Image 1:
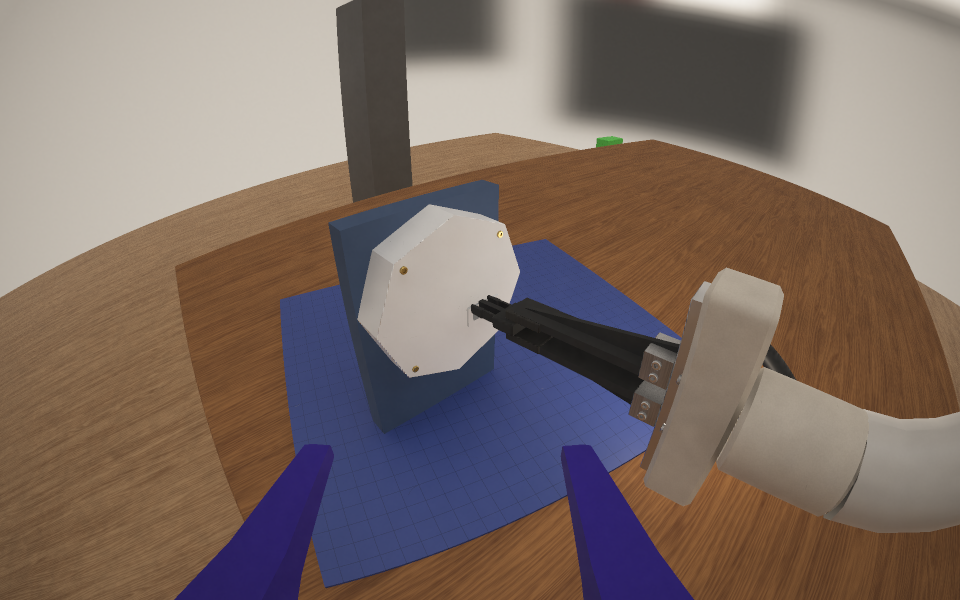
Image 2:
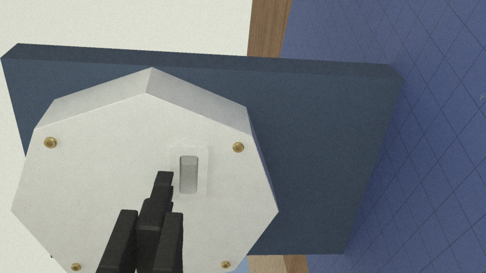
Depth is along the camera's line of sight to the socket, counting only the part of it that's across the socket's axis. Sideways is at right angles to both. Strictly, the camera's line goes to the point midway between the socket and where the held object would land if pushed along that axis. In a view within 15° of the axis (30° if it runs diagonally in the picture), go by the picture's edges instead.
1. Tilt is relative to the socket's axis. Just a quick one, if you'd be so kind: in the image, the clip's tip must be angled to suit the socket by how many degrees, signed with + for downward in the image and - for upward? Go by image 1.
-6°

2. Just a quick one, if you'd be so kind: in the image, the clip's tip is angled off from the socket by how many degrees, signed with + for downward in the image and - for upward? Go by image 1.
+6°

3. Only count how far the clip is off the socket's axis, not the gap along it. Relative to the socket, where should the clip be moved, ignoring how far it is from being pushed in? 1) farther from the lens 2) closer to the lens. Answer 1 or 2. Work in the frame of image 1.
1

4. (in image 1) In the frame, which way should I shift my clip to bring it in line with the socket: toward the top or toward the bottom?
bottom

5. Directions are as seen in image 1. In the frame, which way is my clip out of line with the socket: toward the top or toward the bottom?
top

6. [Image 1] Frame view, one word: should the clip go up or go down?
down
